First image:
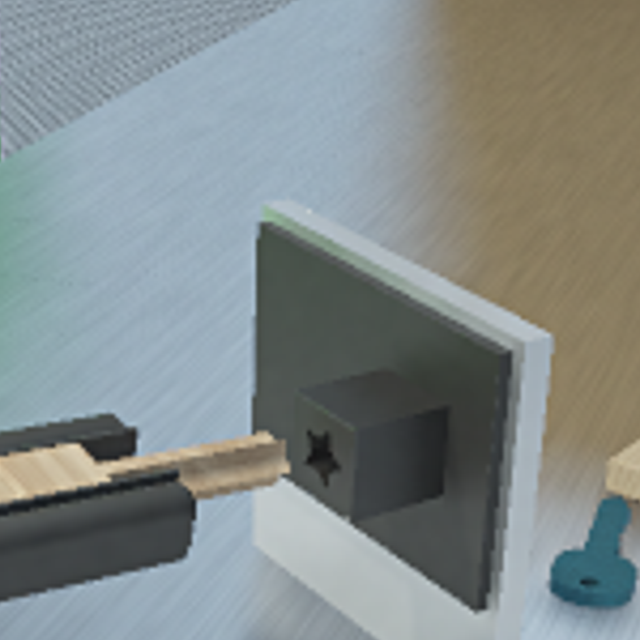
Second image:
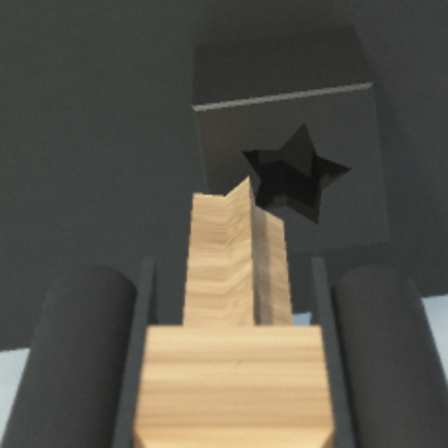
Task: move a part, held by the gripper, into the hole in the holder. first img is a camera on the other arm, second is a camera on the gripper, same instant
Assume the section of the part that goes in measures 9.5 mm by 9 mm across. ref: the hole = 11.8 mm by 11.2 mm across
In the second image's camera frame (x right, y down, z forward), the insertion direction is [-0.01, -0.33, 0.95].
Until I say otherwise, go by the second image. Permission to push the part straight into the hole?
No. Tilt the part's rear end 3.4 degrees further from the camera, pivoting on its tip. Turn it 7.8 degrees anticlockwise, as seen from its rear end. Shift the part 6.5 mm to the right and 2.1 mm nearer to the camera. Then guide it straight in.
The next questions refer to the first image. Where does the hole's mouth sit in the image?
(321, 456)
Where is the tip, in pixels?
(276, 457)
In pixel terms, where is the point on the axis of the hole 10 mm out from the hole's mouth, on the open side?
(274, 469)
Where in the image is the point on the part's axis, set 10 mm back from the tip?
(228, 467)
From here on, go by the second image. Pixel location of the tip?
(233, 220)
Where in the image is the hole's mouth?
(293, 176)
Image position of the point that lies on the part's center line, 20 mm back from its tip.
(233, 305)
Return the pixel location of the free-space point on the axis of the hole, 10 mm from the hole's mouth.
(298, 217)
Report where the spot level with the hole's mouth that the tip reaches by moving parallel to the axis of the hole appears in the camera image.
(233, 200)
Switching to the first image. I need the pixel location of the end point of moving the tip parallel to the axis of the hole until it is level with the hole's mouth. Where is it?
(300, 451)
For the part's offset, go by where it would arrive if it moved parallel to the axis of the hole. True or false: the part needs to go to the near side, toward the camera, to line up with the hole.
True
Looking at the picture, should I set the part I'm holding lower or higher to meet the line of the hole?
lower
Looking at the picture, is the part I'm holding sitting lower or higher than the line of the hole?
higher
